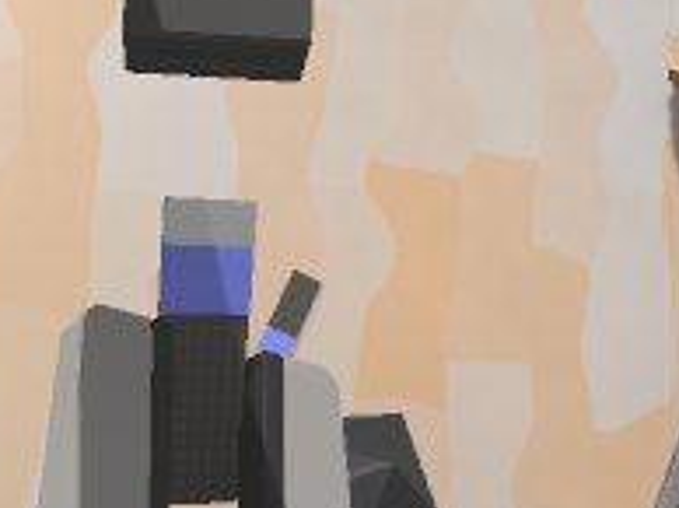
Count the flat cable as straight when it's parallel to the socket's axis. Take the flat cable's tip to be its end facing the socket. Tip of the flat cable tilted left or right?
Right
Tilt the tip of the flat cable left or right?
Left
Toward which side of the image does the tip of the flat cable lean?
Right
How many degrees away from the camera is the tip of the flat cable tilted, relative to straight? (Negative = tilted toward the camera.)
-20°
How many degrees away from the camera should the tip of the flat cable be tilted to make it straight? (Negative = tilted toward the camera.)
20°
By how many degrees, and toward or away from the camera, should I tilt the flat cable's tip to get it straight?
20 degrees, away from the camera.
